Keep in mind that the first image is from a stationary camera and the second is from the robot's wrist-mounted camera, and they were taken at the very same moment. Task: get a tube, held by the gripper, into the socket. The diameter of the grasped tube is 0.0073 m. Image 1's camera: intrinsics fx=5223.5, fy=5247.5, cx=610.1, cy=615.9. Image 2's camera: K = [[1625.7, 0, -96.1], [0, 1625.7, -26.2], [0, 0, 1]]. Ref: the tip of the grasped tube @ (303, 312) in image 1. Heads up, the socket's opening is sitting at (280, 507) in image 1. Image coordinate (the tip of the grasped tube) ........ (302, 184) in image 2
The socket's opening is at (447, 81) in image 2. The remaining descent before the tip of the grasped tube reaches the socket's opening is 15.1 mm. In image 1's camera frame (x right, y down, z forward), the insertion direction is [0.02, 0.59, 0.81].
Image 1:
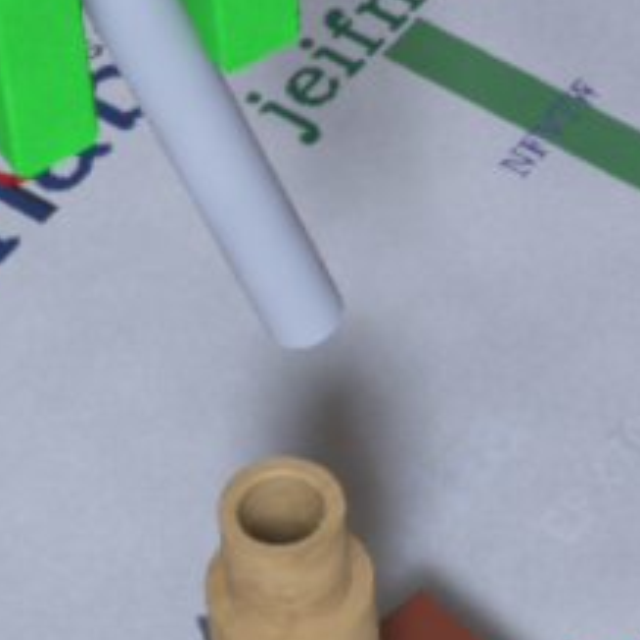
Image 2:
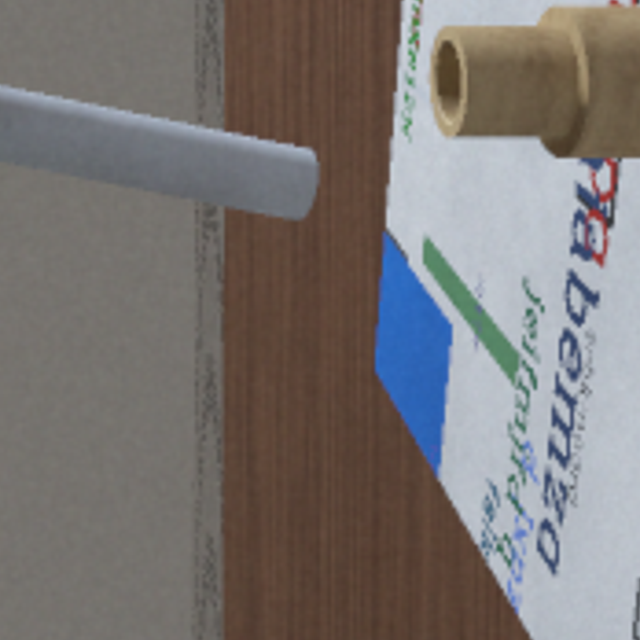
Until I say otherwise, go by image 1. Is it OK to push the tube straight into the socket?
No. Swing the tube's tail end 13.2 degrees to the right and 6.7 degrees further from the camera, pivoting on its leading end. Shift the tube 3.8 mm to the left and 9.7 mm nearer to the camera. Then slide it straight in.
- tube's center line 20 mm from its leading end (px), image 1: (237, 193)
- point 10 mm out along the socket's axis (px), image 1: (273, 438)
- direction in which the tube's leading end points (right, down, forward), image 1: [0.23, 0.45, 0.86]
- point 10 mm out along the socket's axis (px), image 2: (349, 81)
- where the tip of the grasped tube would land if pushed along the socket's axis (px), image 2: (451, 184)
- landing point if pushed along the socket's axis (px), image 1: (313, 418)
